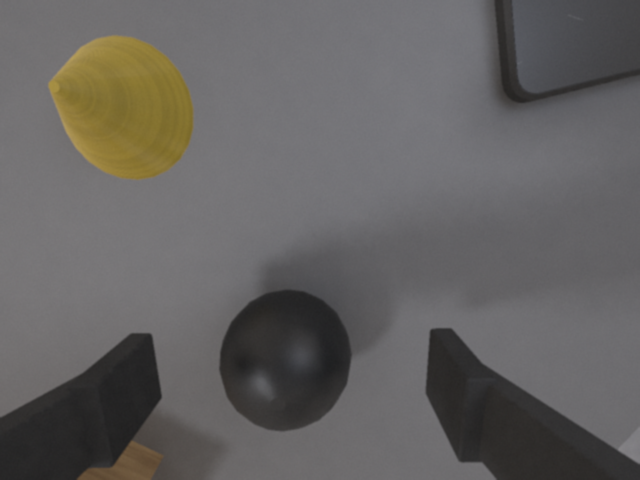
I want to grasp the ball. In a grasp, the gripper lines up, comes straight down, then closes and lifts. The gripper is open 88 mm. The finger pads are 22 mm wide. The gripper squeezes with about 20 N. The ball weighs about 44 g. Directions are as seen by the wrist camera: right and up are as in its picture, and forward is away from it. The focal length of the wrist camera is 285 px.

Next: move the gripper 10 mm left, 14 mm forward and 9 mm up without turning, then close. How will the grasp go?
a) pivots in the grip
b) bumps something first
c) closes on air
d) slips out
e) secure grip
e

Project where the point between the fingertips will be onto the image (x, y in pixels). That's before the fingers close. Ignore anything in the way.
(269, 324)

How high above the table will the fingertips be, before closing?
31 mm
